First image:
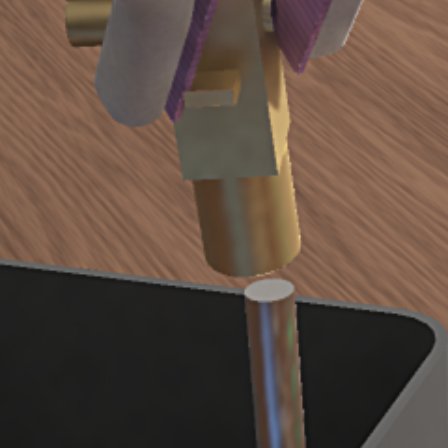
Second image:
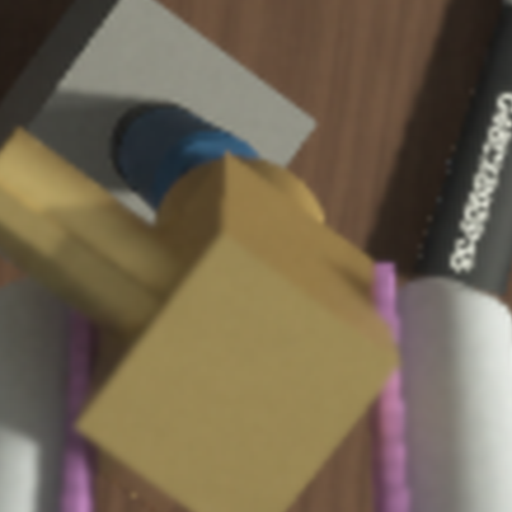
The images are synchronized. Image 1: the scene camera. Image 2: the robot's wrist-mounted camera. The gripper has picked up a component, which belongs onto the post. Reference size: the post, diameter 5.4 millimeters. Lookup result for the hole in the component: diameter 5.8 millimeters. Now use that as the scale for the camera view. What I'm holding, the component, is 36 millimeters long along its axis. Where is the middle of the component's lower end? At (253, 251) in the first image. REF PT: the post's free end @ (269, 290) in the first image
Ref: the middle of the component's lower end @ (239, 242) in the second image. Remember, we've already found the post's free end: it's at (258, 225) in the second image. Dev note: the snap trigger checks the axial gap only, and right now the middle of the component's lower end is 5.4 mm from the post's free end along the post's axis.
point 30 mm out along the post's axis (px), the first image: (249, 32)
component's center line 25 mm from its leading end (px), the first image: (222, 48)
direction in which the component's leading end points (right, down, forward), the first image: [0.04, 0.88, 0.47]
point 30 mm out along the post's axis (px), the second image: (332, 282)
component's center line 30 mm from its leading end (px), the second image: (237, 362)
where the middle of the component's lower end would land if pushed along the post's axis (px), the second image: (229, 233)
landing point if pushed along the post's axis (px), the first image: (256, 296)
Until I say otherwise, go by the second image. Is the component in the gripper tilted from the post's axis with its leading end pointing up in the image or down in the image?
up
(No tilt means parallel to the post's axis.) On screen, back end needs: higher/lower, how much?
Higher, 5°
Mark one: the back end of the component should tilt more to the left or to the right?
right
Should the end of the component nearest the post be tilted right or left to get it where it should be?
left
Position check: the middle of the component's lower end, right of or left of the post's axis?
left
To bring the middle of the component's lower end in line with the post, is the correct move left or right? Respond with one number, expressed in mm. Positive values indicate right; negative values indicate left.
1.8
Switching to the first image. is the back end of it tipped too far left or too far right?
left
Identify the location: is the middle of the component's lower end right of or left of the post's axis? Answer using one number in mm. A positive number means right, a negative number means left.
-1.4
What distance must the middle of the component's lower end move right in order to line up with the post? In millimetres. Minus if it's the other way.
1.4
